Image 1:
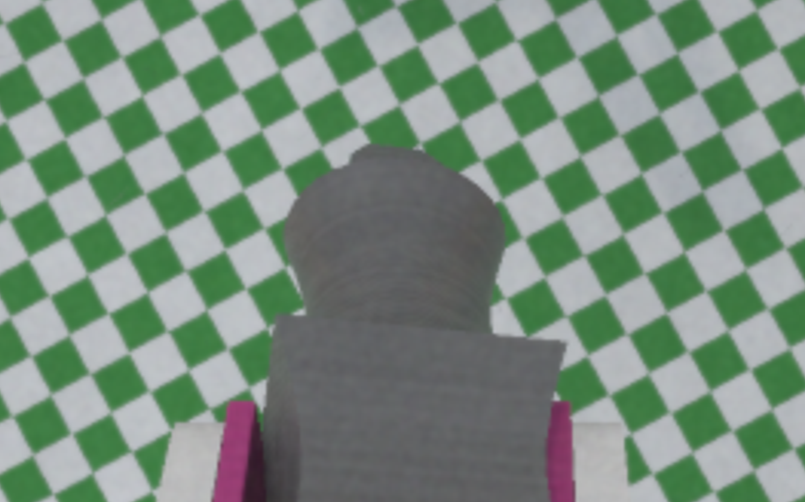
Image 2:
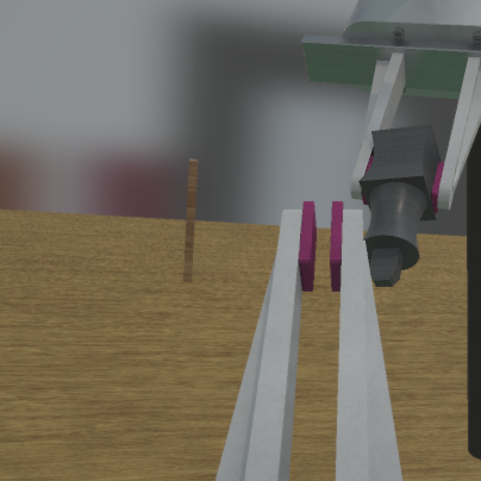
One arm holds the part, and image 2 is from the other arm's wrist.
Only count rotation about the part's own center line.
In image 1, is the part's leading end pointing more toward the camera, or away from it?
Away
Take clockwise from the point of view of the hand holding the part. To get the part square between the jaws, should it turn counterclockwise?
Yes
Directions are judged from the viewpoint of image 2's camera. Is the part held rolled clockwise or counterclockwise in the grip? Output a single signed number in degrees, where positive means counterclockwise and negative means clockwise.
+11.0
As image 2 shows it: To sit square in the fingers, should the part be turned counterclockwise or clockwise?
Clockwise
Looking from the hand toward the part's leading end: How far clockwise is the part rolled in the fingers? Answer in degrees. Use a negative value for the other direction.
+11.0
